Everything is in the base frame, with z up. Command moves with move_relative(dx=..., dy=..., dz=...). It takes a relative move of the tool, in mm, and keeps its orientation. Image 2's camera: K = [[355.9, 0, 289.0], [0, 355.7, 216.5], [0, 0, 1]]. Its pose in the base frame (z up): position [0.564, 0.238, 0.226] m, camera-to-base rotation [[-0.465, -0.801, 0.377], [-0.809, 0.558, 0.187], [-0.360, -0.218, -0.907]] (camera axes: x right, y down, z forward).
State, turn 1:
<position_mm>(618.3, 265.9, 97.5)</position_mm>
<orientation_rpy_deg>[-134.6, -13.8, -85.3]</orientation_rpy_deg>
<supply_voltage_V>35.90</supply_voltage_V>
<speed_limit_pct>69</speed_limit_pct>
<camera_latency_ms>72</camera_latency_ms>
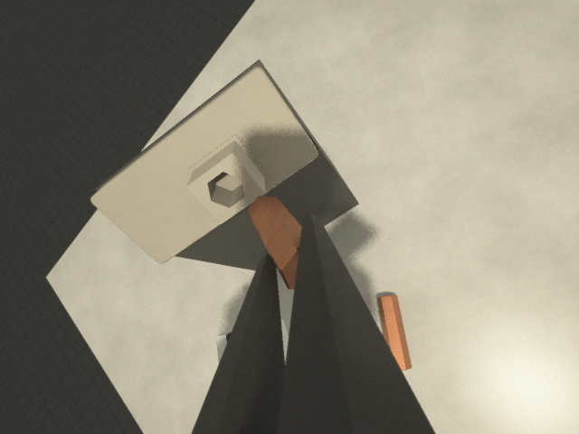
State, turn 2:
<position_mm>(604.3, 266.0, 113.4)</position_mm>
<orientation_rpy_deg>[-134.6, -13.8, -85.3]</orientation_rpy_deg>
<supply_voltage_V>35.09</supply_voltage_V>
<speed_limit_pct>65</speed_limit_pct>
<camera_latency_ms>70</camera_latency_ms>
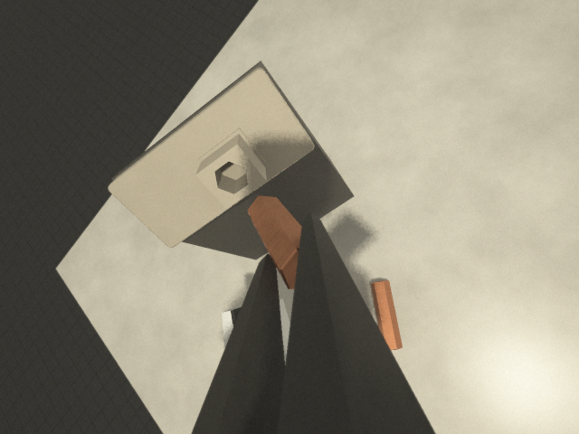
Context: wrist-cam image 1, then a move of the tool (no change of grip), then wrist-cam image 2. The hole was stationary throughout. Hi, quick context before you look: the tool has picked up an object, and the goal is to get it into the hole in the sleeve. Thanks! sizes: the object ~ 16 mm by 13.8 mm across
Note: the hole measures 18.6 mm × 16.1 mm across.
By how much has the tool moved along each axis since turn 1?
(-14.0, 0.1, 15.9)
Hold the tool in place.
move_relative(dx=0.0, dy=0.0, dz=0.0)
